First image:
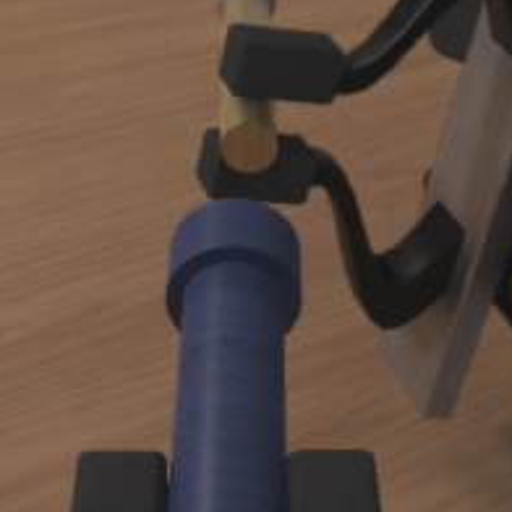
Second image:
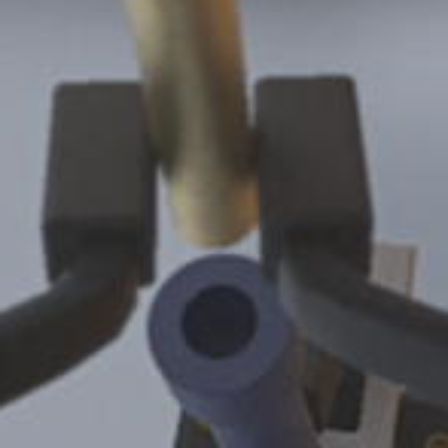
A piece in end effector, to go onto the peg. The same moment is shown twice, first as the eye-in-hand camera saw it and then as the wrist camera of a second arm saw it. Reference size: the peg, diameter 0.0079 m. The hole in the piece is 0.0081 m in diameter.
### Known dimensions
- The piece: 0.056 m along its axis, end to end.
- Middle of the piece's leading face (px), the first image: (235, 250)
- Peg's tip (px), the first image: (249, 147)
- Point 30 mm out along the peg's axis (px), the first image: (251, 263)
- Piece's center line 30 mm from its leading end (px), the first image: (229, 431)
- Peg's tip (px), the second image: (215, 207)
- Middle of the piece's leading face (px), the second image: (219, 321)
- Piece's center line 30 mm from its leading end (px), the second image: (260, 419)
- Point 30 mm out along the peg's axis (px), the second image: (236, 341)
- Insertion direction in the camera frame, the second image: [-0.07, -0.63, -0.78]
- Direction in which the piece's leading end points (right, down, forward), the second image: [-0.17, -0.62, -0.77]
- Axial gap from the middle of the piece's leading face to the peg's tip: 30.5 mm
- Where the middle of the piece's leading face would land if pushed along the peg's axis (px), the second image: (194, 184)
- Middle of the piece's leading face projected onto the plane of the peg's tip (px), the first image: (235, 133)
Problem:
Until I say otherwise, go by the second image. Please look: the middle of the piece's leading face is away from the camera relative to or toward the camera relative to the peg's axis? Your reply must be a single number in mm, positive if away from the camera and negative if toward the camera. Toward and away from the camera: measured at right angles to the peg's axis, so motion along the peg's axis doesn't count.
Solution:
2.6
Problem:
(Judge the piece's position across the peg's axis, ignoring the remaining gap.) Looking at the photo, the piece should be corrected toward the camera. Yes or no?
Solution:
Yes
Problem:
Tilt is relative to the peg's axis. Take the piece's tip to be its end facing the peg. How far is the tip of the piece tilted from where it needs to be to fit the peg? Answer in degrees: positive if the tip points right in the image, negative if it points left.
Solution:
-5°
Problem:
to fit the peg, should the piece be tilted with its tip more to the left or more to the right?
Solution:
right
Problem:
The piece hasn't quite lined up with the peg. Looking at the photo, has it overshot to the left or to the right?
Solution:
It has overshot to the left.
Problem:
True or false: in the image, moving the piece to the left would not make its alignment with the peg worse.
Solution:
False
